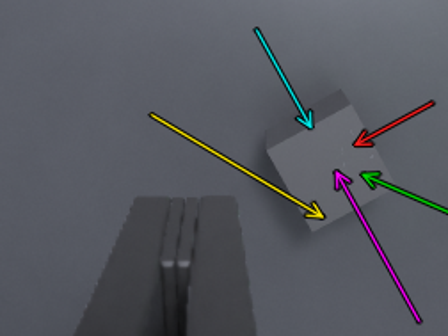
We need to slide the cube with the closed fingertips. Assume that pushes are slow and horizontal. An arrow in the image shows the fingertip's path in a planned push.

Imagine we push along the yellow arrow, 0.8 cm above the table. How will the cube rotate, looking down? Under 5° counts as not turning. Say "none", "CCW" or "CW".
CCW
